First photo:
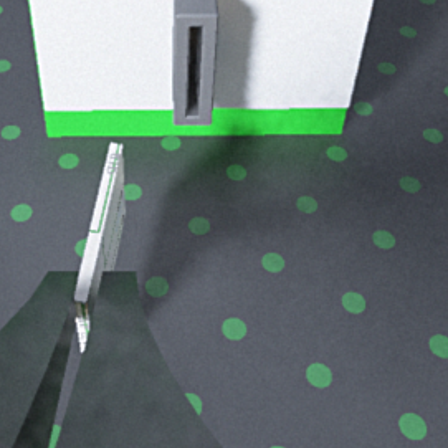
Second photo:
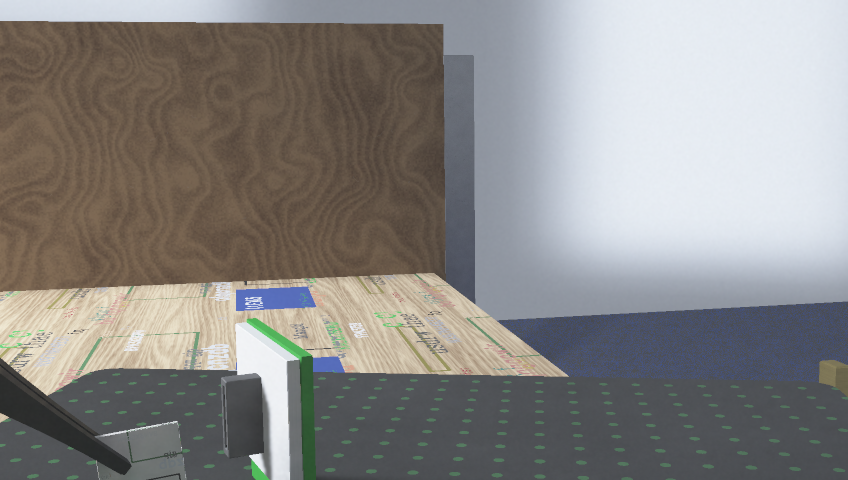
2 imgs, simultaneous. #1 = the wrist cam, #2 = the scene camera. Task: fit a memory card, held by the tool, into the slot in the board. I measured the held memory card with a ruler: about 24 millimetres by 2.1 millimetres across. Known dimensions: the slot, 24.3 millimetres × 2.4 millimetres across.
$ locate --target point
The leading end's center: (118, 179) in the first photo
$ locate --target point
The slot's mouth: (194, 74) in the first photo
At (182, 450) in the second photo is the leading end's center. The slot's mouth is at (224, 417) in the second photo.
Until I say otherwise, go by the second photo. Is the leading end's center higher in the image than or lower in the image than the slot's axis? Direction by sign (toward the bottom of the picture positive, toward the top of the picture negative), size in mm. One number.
+10.0

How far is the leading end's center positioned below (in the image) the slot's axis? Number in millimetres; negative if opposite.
+10.0

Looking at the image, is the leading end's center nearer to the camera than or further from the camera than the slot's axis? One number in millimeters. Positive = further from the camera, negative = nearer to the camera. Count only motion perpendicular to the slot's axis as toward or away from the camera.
+19.5

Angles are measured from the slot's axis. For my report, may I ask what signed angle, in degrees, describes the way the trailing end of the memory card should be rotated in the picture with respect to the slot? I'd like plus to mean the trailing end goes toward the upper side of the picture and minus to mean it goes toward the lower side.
+2.2°

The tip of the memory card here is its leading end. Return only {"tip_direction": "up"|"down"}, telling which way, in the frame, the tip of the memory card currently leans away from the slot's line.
{"tip_direction": "up"}

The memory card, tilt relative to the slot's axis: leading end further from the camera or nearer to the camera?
Nearer

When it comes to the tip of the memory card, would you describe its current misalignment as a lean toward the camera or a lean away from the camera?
Toward

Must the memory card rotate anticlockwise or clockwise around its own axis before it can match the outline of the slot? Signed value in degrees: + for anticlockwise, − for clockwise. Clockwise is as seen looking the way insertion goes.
+0.6
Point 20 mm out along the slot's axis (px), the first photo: (200, 150)
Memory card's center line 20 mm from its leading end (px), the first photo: (98, 270)
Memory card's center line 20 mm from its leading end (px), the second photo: (129, 460)
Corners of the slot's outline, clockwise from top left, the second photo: (222, 386), (224, 387), (226, 449), (225, 447)
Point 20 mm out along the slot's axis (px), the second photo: (171, 425)
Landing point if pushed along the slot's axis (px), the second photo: (216, 445)
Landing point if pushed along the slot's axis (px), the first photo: (120, 129)

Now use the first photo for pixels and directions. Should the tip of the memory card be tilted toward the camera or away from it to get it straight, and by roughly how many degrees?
Away from the camera, 5.5°

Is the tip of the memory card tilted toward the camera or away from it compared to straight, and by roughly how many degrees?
Toward the camera, 5.5°
